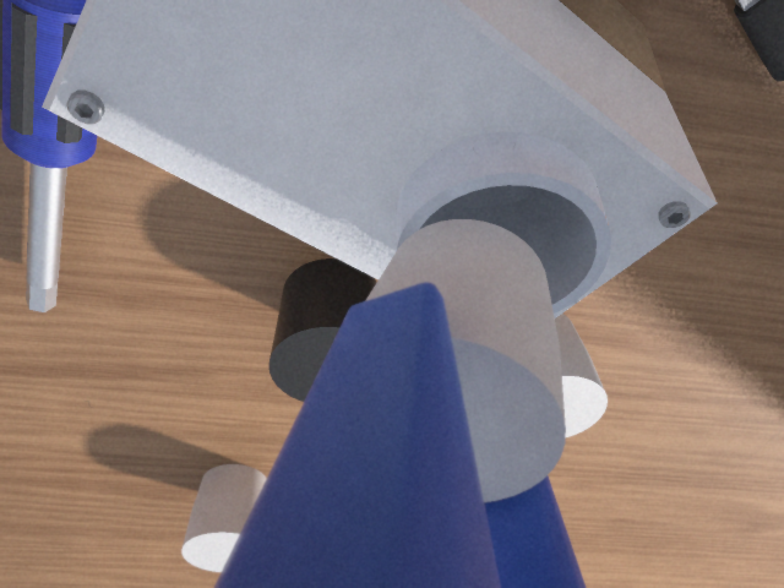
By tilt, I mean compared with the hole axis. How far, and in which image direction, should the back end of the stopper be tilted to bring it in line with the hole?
9° to the right
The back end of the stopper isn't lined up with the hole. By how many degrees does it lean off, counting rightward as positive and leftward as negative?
-9°
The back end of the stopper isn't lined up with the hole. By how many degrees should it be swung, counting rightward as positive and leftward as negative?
+9°
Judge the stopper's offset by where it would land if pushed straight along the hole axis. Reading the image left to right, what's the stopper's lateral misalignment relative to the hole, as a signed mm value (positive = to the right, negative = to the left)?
-6 mm
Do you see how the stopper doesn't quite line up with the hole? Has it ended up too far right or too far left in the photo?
It's ended up too far left.
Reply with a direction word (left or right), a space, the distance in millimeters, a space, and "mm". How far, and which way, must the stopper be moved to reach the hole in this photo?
right 6 mm
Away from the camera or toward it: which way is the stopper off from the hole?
away
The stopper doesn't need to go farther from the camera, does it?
No, it doesn't.
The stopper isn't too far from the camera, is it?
Yes, it is.
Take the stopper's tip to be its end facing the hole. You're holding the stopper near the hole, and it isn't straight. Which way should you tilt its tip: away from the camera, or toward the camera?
toward
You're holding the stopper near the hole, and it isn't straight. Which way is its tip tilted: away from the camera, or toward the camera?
away
